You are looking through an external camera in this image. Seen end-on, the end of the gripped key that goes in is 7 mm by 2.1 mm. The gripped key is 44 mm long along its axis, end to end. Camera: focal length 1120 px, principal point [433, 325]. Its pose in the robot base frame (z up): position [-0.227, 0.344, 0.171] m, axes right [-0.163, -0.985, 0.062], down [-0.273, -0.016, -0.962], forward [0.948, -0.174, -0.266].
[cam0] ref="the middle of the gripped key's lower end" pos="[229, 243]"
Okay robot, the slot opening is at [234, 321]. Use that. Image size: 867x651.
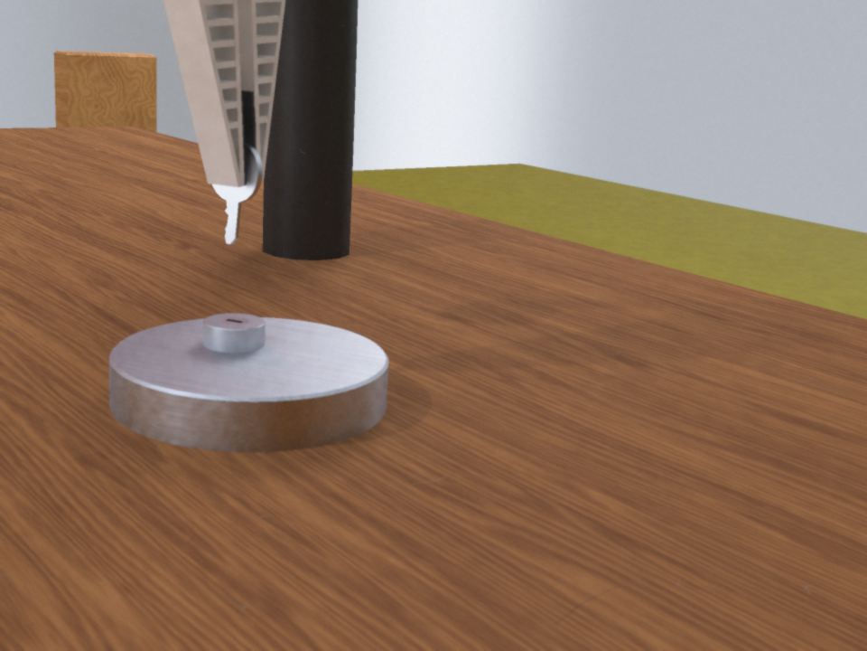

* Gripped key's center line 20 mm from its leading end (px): [233, 197]
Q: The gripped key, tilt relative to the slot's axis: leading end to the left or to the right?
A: Left
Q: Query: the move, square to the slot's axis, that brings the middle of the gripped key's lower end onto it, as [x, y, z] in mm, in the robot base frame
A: [-1.4, -2.5, 0.0]
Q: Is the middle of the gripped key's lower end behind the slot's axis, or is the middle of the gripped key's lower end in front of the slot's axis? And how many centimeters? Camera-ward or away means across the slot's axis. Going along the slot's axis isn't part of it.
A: Behind, 0.14 cm
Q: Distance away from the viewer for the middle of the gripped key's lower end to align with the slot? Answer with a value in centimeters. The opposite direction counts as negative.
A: -0.14
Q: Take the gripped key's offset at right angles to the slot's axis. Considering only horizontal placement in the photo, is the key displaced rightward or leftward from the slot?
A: It's displaced leftward.
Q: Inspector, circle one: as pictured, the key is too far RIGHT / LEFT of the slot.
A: Left
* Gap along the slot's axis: 3.40 cm
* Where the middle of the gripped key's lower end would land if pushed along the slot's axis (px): [228, 320]
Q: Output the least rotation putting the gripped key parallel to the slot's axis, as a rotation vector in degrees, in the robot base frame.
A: [-4, -3, 0]
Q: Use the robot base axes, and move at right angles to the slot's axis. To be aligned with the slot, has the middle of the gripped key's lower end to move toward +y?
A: No
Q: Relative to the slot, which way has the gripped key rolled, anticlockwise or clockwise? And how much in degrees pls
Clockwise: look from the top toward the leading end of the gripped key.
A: Unclear from this view: somewhere between 15° clockwise and 14° anticlockwise. A closer look or another angle would help.
